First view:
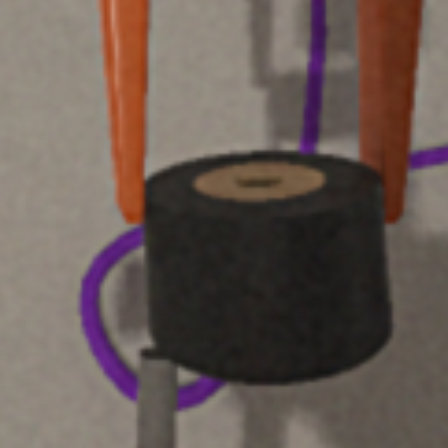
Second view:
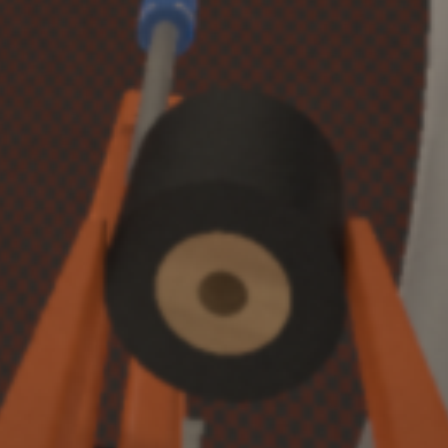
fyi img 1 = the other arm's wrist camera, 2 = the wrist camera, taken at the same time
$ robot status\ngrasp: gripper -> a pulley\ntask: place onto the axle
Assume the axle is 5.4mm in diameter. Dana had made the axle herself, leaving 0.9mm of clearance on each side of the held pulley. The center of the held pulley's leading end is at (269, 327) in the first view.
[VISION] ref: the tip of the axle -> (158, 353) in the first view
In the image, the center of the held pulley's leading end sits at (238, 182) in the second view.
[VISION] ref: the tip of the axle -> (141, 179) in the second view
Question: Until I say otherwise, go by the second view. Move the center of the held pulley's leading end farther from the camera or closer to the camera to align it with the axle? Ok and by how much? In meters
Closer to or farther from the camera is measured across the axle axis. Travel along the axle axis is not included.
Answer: farther, 0.002 m

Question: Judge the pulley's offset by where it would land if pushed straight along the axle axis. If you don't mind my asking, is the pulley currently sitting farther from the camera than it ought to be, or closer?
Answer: closer

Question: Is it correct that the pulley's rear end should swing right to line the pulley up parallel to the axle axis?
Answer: yes

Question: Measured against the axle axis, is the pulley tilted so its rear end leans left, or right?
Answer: left

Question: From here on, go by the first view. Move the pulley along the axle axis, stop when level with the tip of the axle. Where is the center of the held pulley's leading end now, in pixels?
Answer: (269, 347)

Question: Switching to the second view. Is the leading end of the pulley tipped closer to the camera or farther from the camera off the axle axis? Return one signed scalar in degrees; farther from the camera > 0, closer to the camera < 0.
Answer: -4

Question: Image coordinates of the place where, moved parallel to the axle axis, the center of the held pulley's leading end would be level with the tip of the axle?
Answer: (237, 171)

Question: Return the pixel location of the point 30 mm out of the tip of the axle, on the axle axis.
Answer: (115, 337)

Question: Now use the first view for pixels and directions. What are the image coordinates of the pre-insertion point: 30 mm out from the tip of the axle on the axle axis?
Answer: (165, 129)

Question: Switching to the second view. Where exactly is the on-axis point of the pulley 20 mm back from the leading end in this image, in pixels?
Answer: (223, 290)

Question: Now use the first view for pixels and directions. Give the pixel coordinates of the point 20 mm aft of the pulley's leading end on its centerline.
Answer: (259, 184)
